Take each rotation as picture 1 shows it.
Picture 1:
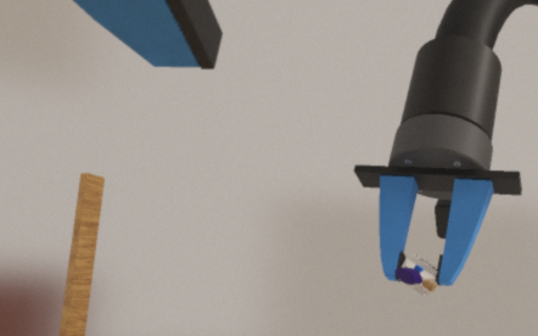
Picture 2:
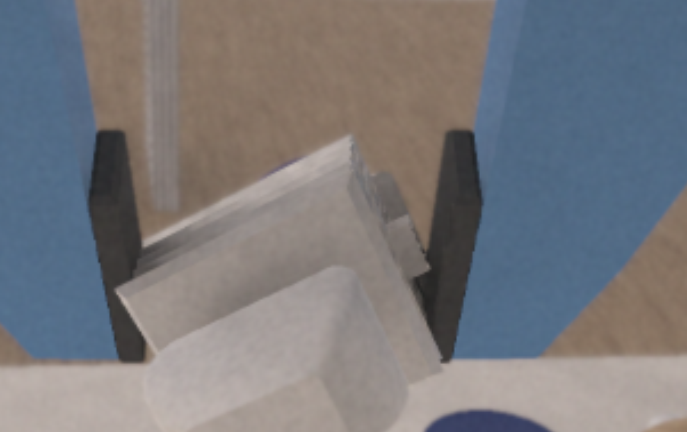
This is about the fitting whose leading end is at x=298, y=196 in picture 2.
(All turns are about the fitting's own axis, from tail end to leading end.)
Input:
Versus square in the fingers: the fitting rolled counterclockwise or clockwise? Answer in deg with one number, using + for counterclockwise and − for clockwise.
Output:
-27
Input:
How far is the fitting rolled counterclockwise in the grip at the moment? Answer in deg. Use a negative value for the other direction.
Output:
-27
